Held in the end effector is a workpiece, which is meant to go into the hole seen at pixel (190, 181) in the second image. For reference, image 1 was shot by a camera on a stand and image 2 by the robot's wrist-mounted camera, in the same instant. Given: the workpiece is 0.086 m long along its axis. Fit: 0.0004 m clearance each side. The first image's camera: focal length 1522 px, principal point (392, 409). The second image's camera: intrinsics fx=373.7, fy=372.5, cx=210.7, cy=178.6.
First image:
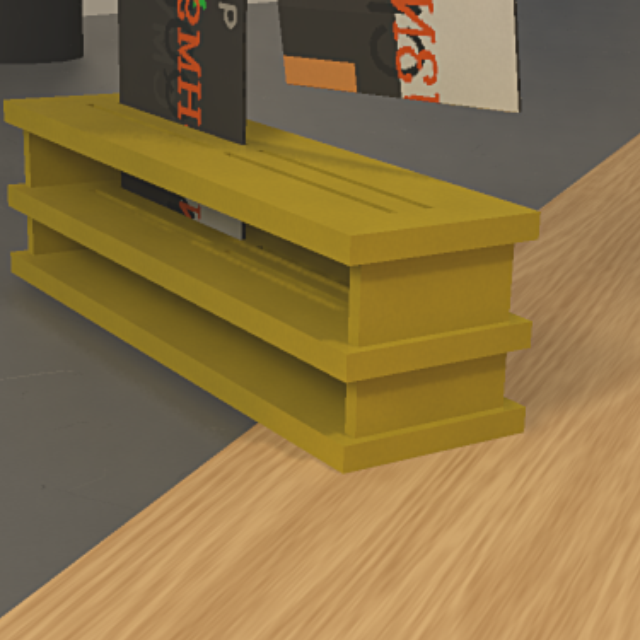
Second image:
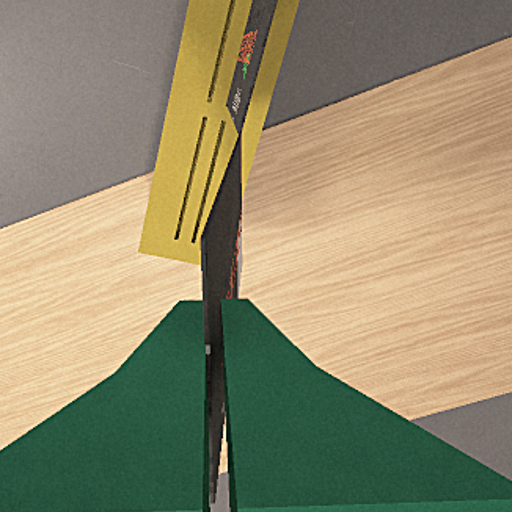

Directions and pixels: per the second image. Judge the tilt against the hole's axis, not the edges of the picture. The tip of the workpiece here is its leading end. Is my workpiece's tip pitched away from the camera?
Yes.
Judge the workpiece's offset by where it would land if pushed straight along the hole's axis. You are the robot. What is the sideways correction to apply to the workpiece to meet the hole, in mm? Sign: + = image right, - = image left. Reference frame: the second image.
-20 mm
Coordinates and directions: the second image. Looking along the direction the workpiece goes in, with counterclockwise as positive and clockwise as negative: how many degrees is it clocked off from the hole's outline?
15°
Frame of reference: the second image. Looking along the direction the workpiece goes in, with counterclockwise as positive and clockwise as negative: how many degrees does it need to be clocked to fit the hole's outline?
-15°
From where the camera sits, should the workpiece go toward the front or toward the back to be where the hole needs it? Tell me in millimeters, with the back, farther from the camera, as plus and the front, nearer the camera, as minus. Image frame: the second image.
-5 mm
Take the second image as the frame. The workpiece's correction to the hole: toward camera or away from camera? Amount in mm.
Toward camera, 5 mm.
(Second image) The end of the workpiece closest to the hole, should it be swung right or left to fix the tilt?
It should be swung left.
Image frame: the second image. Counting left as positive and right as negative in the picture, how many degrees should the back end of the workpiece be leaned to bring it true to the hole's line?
-9°
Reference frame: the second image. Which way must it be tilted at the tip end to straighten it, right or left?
left
